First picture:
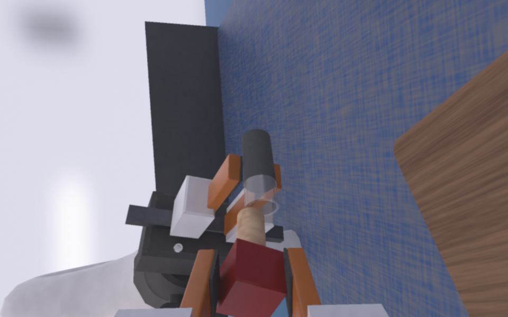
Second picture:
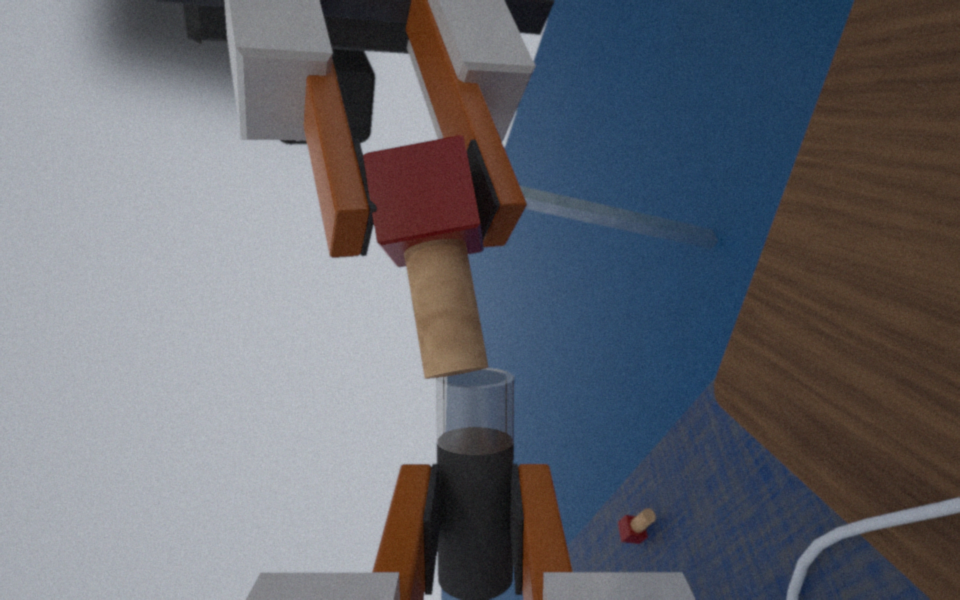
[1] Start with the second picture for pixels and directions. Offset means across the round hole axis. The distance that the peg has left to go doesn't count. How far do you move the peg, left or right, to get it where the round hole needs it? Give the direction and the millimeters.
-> 3 mm right

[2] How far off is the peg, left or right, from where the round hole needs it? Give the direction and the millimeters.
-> 3 mm left

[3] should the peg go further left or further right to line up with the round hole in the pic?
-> further right

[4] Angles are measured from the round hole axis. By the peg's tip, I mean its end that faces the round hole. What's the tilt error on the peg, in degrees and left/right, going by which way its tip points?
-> 10° right

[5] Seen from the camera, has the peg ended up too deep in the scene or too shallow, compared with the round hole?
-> Too shallow

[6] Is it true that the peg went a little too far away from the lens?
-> No

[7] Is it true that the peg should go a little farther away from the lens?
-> Yes

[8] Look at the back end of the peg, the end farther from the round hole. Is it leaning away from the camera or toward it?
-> Away

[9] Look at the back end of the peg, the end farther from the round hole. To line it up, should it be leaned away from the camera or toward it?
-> Toward it
